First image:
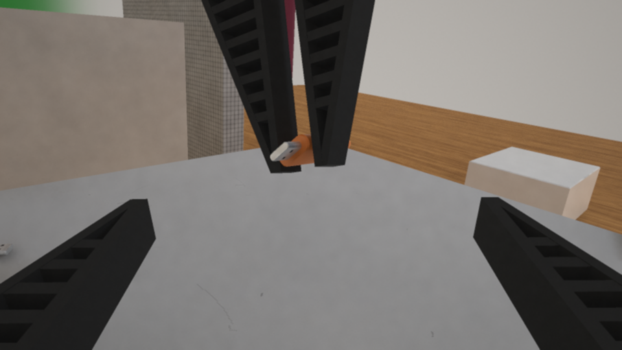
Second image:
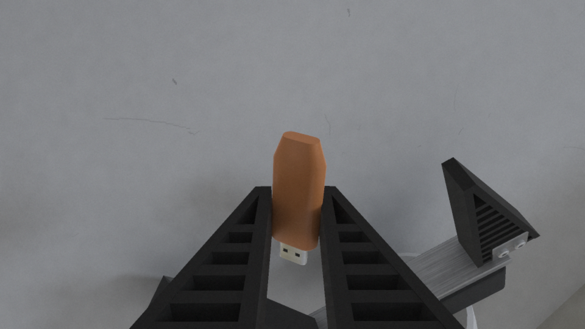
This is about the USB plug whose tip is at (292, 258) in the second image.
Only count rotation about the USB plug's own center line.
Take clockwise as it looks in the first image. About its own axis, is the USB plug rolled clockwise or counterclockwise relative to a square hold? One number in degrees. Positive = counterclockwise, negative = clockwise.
+26
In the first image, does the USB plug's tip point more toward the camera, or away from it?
toward
